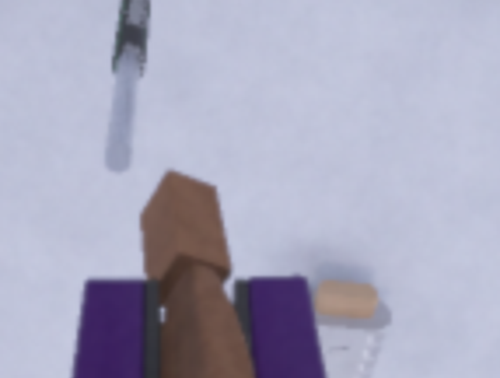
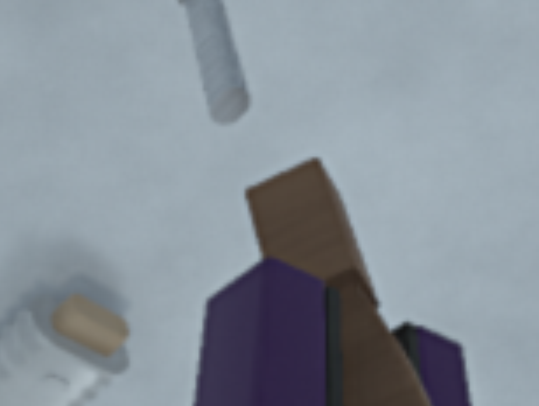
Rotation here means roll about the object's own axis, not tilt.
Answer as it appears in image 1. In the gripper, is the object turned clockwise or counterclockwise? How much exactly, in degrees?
28° clockwise
